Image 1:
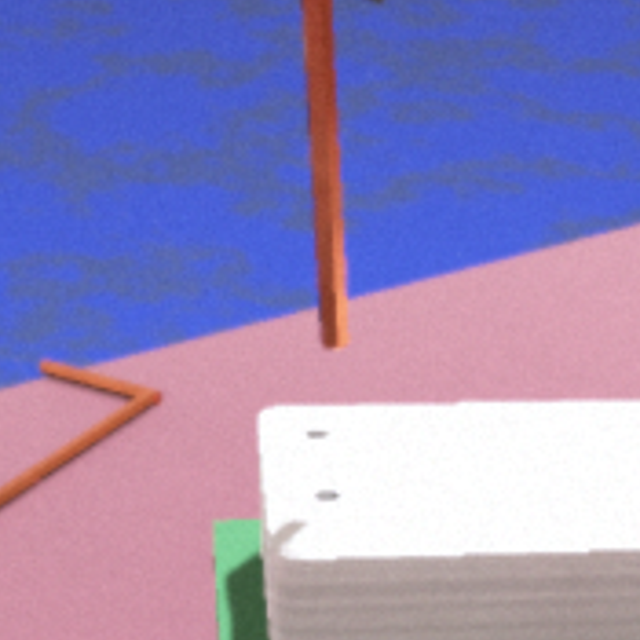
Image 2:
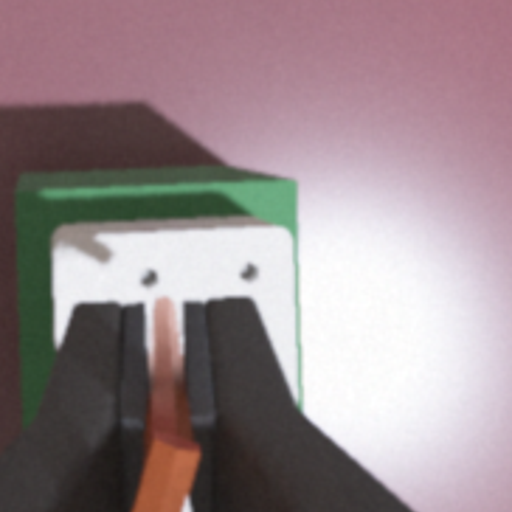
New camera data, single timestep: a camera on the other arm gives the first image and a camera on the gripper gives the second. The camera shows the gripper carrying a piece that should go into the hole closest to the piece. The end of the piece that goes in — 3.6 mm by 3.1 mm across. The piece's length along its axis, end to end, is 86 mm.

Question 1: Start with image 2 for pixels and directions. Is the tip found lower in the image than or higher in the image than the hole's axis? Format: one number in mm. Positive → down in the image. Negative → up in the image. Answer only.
1
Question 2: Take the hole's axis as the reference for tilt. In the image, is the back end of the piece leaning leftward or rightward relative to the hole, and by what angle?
Leftward, 7°
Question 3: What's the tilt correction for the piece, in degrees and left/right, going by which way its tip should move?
7° left
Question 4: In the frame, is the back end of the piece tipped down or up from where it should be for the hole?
up
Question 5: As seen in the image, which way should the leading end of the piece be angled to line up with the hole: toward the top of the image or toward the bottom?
top
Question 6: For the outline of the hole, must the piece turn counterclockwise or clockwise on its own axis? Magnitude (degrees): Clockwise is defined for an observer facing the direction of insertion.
Hard to tell from this view: somewhere between 9° counterclockwise and 41° counterclockwise. A closer look or another angle would help.
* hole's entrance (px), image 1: [326, 495]
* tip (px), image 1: [334, 344]
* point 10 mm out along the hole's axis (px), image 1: [326, 423]
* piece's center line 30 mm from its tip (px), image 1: [322, 111]
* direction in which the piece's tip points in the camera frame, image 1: [-0.02, 0.74, 0.67]
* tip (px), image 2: [164, 306]
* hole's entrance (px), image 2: [148, 278]
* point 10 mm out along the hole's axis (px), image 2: [155, 287]
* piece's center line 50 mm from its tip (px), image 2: [166, 370]
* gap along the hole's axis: 21 mm
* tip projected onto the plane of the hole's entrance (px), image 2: [148, 284]
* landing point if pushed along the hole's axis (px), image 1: [334, 494]
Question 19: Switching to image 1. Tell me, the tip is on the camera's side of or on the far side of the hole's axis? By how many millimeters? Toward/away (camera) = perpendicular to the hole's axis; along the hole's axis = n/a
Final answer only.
0 mm
